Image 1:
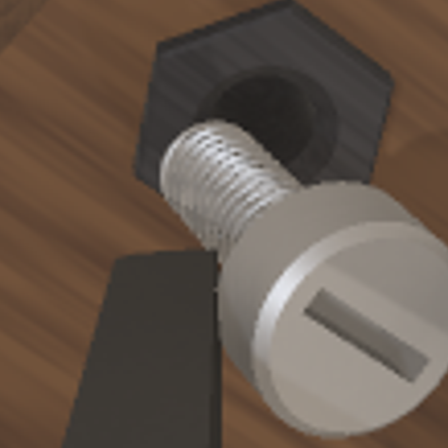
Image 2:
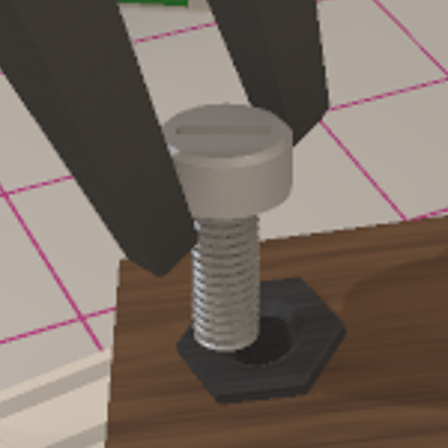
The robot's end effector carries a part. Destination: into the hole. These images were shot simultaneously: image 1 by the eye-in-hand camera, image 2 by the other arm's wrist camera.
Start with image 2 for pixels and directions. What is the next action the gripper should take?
Tilt the part's rear end 12° left and 11° toward the camera, pivoting on its tip. Move the part 3.9 mm right and 2.9 mm away from the camera. Then slide it straight in.
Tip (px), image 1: (207, 168)
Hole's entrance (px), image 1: (265, 133)
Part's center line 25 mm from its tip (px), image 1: (353, 321)
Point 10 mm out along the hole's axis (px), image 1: (282, 198)
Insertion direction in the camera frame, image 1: [-0.10, -0.39, 0.92]
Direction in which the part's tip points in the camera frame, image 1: [-0.38, -0.30, 0.88]
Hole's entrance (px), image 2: (258, 331)
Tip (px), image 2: (225, 334)
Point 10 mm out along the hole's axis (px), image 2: (244, 275)
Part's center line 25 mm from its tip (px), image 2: (223, 147)
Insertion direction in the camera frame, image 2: [0.24, 0.69, 0.68]
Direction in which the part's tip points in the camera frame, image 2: [0.05, 0.85, 0.53]
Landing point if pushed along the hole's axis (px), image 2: (232, 356)
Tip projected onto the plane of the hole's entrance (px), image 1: (201, 142)
